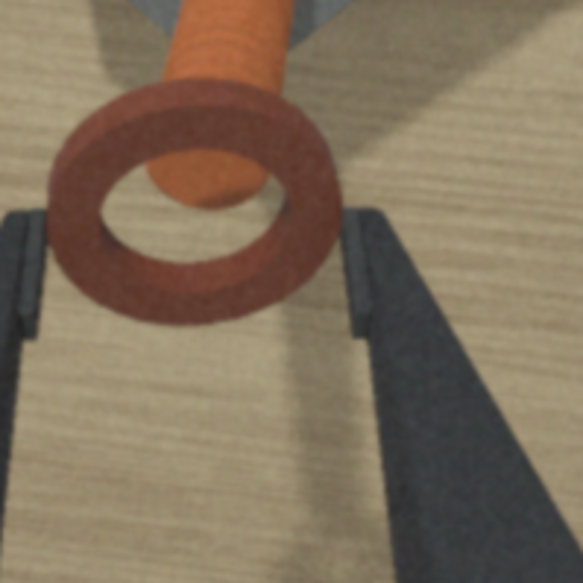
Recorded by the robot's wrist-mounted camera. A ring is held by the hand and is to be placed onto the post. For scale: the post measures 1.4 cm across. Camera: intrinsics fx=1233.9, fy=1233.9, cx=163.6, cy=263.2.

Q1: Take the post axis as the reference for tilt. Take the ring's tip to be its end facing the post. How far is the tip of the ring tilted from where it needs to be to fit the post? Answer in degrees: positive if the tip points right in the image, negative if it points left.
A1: -12.0°

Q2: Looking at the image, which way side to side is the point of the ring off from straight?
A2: Left
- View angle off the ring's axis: 41.1°
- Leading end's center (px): (191, 194)
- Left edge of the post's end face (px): (150, 154)
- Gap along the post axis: 10 mm
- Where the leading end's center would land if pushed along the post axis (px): (204, 135)
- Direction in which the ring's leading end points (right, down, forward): [-0.06, -0.69, 0.72]

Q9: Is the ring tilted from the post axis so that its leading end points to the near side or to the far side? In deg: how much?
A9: 0.5° to the near side

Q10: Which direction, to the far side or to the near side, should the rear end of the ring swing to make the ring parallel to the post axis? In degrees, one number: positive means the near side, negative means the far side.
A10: 0.5

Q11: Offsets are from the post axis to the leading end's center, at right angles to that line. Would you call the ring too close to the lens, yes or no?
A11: Yes
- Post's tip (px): (205, 165)
